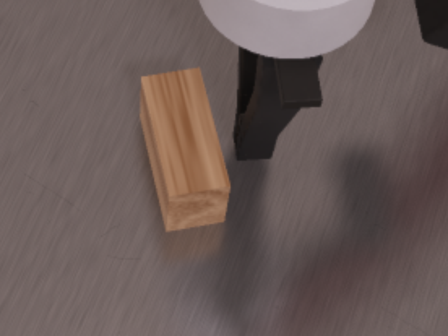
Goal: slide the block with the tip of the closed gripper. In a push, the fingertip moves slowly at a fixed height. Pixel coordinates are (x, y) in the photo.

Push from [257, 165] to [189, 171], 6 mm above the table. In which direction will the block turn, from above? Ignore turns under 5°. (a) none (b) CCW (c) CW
c
